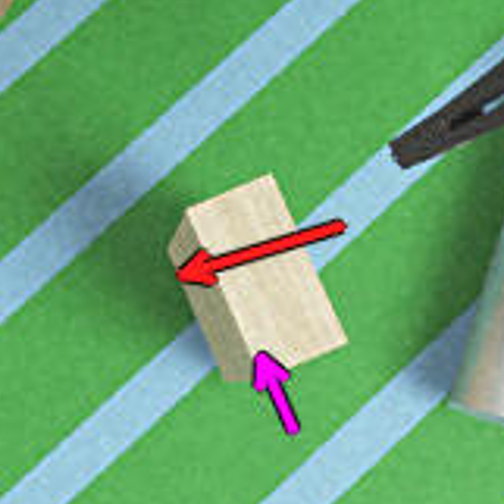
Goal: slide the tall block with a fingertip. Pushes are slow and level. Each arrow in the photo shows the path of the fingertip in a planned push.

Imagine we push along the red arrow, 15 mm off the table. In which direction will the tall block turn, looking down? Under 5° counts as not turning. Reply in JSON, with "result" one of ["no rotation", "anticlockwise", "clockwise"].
{"result": "anticlockwise"}
